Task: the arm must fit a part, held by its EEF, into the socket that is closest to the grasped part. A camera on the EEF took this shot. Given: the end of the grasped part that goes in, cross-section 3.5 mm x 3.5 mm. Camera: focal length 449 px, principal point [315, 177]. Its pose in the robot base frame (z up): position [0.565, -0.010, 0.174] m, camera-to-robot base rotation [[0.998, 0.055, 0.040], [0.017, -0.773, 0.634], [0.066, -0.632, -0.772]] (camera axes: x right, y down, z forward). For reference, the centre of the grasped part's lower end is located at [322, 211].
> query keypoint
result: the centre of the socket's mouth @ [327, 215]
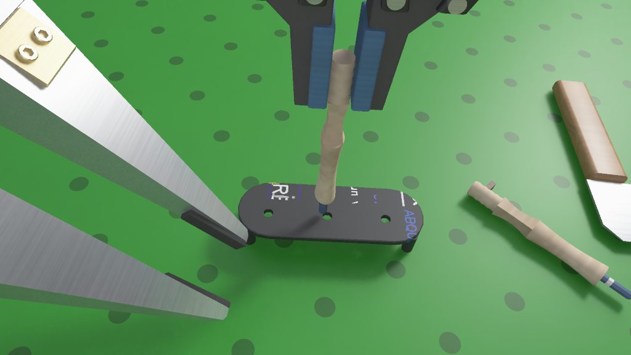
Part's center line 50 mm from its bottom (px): [333, 128]
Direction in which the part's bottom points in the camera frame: [-0.07, 0.63, 0.77]
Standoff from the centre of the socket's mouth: 2.2 mm
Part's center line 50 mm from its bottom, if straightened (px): [333, 128]
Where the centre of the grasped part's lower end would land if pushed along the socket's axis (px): [322, 214]
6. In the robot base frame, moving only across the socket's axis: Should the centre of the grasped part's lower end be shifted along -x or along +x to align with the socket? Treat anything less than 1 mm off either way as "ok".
+x
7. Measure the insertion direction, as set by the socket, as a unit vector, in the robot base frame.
[0.00, 0.00, -1.00]
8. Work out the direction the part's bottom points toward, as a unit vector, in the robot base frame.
[0.00, 0.00, -1.00]
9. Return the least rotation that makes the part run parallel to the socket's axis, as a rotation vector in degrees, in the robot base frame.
[0, 0, 0]
